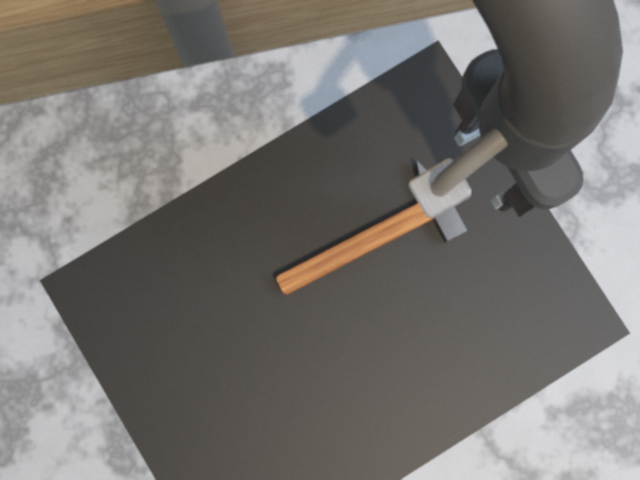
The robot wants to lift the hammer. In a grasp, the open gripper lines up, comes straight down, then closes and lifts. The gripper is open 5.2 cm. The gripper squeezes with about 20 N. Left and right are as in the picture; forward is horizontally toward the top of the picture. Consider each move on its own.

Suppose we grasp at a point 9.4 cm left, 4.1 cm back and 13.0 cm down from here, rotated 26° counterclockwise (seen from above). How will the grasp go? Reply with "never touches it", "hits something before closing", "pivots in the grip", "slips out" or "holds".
holds

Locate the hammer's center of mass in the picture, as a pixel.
(429, 211)

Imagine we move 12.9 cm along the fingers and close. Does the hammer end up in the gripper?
No.

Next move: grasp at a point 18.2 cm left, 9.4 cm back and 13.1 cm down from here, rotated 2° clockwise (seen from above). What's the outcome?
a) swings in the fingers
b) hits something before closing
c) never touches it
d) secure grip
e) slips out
a
